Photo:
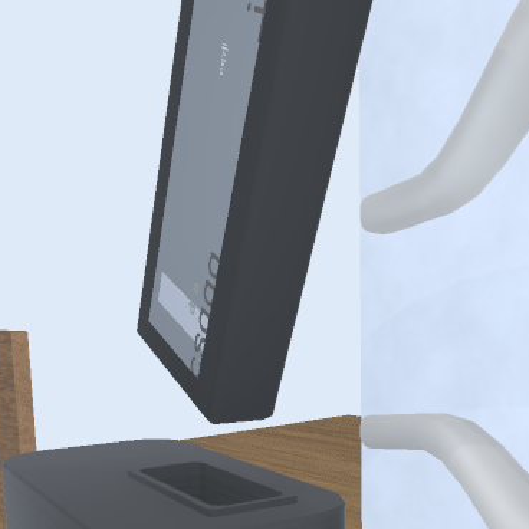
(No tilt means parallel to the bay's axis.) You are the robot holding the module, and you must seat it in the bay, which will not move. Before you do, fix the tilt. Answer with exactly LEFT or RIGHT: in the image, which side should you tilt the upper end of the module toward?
LEFT
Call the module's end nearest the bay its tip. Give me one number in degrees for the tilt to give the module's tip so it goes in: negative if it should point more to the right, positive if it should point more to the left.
-11°
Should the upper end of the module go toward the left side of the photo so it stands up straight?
Yes
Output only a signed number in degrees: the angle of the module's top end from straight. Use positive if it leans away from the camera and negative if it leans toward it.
-22
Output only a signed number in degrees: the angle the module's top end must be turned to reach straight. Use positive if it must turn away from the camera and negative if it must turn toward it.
22
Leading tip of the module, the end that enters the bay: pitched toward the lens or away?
Away
